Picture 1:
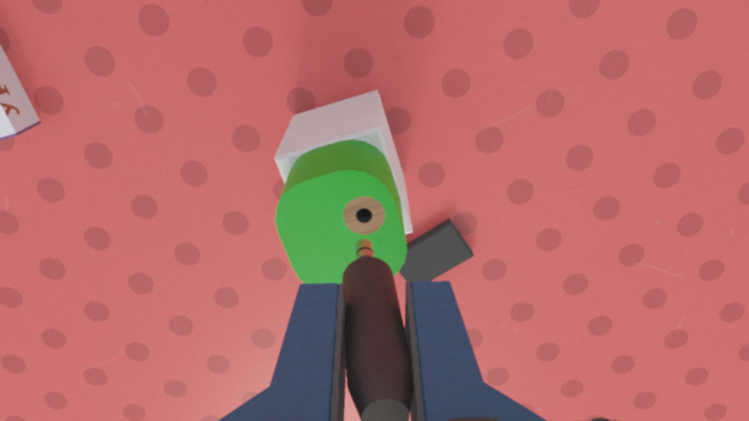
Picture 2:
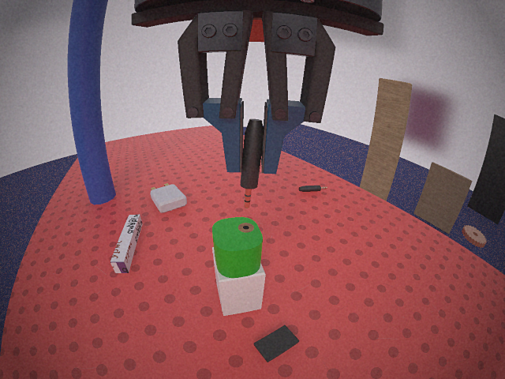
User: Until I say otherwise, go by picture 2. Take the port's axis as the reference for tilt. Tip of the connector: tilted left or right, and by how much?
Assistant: Left by 4°
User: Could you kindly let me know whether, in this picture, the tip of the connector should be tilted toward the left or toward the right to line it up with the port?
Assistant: The tip should be tilted toward the right.
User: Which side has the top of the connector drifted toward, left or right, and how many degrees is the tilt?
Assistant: Right, 4°
